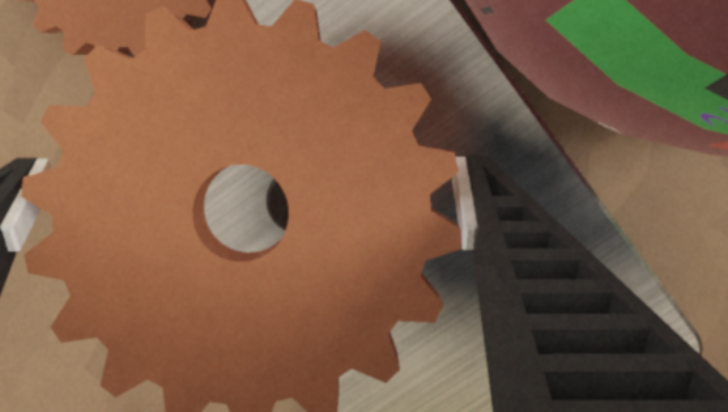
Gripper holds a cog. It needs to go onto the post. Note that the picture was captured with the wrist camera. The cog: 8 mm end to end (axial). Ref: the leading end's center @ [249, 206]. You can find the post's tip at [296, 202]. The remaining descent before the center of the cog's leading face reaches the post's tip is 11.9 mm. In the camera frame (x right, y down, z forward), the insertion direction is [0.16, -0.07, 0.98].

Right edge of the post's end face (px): [324, 203]
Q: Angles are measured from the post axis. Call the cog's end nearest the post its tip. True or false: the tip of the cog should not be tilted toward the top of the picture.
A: False
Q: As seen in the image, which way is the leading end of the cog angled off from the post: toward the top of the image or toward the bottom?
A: bottom
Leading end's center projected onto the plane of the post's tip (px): [271, 192]
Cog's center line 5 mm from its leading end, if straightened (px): [238, 214]
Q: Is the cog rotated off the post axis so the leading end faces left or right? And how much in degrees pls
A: Left, 8°
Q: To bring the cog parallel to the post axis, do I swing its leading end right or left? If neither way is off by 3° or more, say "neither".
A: Right
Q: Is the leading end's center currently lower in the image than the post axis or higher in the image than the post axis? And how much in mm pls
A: Higher, 1.5 mm
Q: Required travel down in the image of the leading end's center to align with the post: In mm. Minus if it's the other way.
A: 1.5
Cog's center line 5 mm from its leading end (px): [244, 210]
